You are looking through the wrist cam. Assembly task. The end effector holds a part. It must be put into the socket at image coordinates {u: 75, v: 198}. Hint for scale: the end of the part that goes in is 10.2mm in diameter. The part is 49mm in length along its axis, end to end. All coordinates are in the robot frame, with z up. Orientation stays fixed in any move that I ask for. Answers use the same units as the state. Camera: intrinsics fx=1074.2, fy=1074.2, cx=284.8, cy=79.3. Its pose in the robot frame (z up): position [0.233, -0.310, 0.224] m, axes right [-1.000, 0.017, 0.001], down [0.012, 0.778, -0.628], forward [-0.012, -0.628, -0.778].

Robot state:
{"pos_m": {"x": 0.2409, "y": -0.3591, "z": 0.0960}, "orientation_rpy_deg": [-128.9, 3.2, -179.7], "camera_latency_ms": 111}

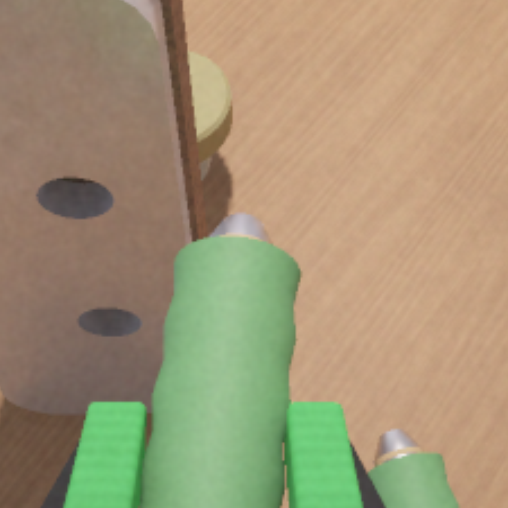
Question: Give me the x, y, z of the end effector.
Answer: {"x": 0.2409, "y": -0.3591, "z": 0.0960}
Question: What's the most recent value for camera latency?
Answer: 111 ms
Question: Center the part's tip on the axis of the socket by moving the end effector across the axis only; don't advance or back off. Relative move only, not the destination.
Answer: {"x": 0.0258, "y": 0.0000, "z": -0.0106}
